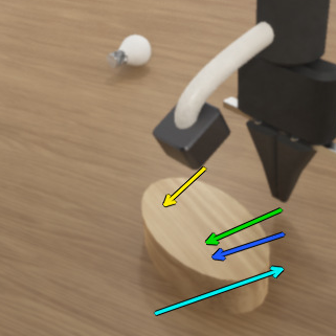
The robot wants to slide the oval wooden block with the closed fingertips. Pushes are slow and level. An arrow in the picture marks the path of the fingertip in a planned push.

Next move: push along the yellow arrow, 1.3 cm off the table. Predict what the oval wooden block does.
It slides, and turns counterclockwise by about 15° (seen from above).
